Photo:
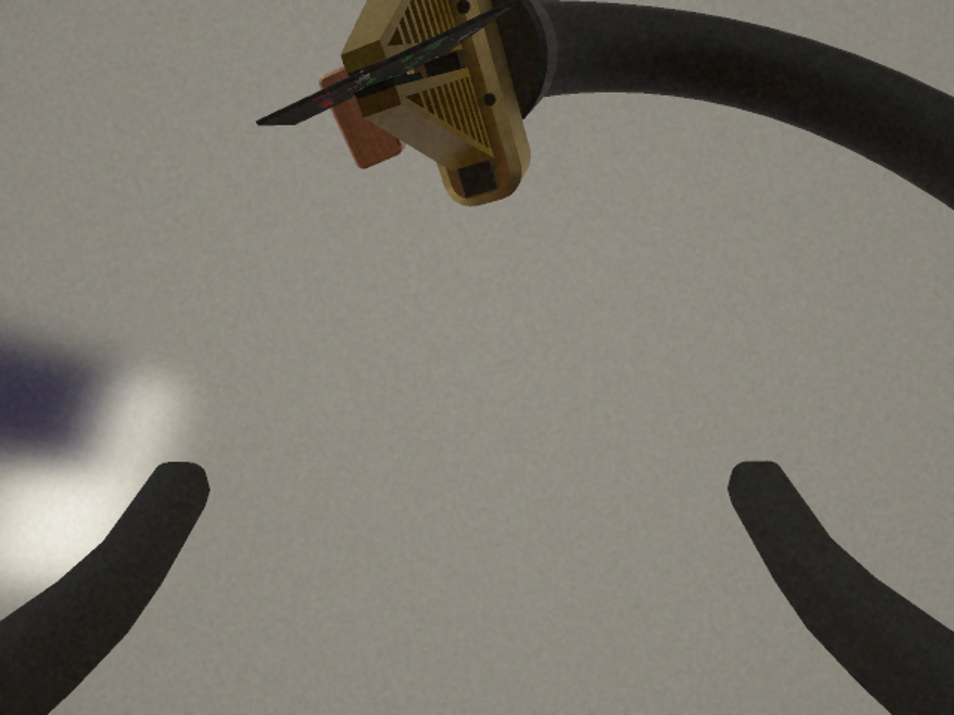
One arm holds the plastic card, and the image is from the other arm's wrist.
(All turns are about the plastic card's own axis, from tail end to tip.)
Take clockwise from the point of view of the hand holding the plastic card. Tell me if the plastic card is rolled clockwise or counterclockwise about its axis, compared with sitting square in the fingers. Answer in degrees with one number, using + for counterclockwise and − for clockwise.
-6
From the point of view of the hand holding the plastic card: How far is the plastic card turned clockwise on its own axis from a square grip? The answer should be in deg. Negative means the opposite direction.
6
